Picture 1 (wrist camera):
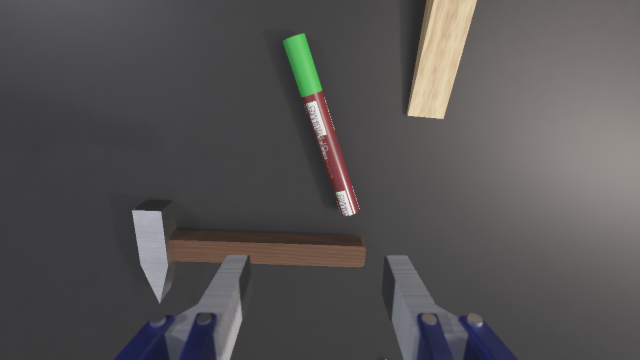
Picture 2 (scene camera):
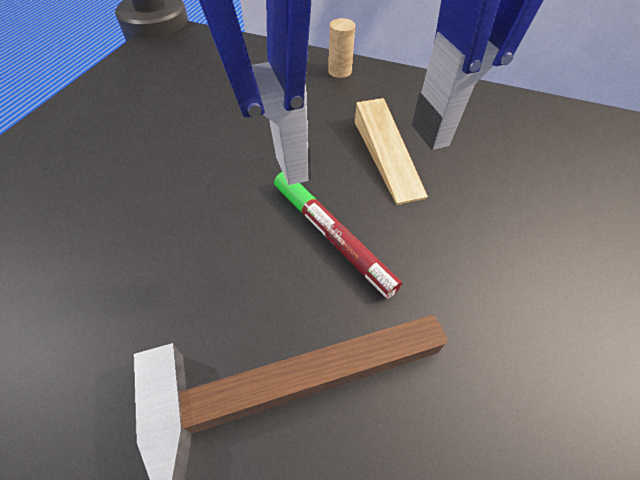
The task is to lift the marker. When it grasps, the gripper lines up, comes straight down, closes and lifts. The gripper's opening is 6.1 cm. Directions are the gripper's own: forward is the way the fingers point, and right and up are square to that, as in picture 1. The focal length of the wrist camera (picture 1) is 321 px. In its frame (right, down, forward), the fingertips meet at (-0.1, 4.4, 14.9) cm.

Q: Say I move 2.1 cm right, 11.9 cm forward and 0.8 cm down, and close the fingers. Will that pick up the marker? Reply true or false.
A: true

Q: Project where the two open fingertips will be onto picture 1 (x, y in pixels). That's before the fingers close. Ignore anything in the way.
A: (306, 196) and (380, 196)

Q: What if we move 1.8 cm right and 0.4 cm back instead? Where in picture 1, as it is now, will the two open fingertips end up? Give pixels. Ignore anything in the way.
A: (289, 280) and (423, 280)

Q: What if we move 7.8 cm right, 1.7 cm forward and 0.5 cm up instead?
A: (410, 245) and (529, 246)
